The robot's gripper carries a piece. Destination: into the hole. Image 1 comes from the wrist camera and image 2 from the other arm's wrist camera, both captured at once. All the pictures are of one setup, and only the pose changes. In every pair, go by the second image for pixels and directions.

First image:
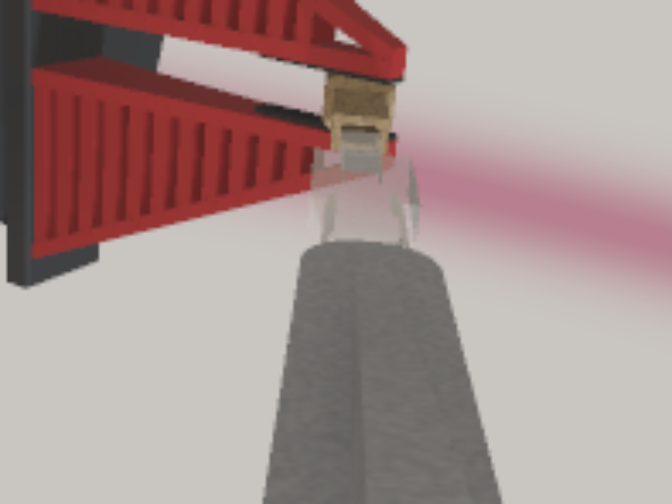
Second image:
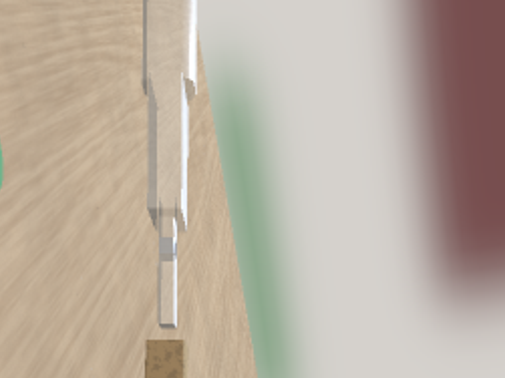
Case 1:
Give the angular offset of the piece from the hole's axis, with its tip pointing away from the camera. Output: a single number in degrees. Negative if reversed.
0
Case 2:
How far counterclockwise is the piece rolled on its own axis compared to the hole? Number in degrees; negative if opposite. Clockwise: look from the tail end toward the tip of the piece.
0
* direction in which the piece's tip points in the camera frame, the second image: [0.00, 0.99, -0.12]
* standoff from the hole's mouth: 0.2 cm

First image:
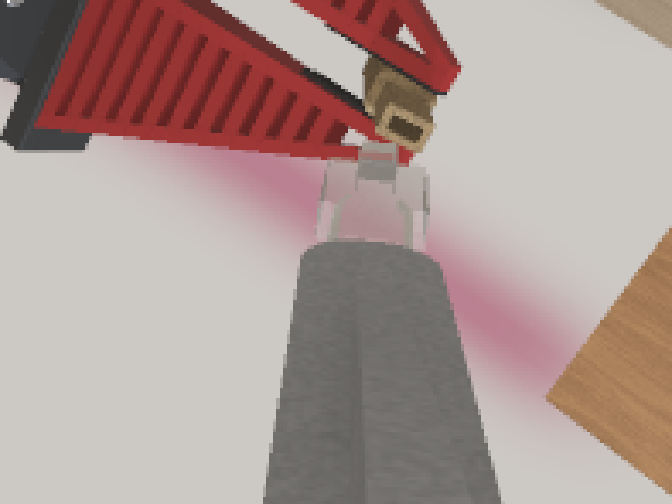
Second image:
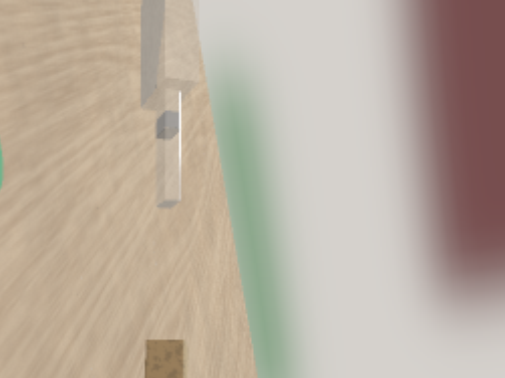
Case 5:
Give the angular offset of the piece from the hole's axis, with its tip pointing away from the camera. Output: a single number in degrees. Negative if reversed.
3
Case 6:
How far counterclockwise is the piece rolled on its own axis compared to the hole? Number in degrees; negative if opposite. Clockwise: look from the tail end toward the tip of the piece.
21
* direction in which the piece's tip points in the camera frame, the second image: [0.00, 1.00, -0.07]
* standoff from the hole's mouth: 1.9 cm
